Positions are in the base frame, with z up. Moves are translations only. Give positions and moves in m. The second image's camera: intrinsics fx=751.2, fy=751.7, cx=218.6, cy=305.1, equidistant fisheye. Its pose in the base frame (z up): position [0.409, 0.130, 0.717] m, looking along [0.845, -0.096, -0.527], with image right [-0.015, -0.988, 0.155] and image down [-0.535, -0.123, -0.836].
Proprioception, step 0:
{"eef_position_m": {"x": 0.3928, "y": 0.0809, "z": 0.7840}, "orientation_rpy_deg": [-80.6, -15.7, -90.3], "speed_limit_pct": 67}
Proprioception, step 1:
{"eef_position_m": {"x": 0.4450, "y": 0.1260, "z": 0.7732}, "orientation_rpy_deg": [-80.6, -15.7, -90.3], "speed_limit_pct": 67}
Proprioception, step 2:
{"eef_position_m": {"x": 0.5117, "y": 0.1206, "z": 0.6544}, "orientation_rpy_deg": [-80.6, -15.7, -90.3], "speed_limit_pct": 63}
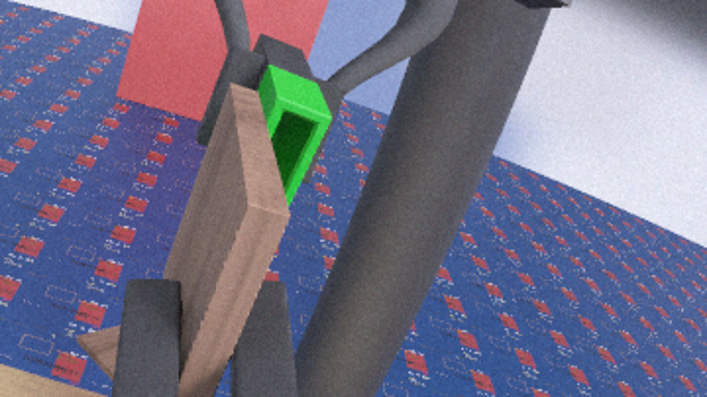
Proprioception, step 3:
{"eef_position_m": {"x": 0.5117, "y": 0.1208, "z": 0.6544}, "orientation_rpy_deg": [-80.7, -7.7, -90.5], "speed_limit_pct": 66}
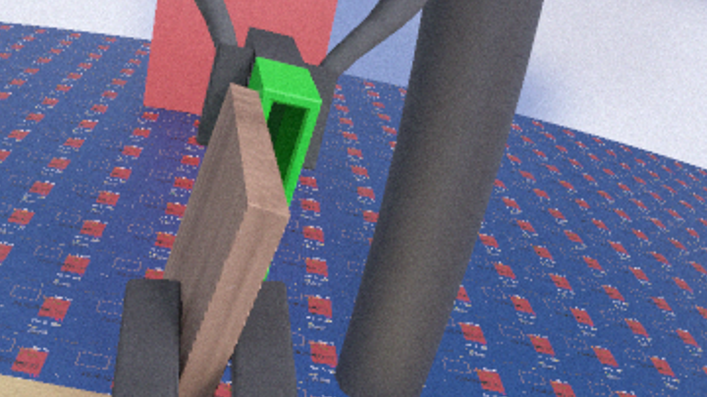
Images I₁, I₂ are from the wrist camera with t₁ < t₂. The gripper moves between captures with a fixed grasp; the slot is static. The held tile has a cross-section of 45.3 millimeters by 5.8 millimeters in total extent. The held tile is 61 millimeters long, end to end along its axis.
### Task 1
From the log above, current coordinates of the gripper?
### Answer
{"x": 0.5117, "y": 0.1208, "z": 0.6544}
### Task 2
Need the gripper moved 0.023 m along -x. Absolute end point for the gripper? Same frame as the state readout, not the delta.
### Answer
{"x": 0.4887, "y": 0.1208, "z": 0.6544}
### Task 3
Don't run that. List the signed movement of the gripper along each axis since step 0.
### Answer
{"x": 0.1189, "y": 0.0399, "z": -0.1296}
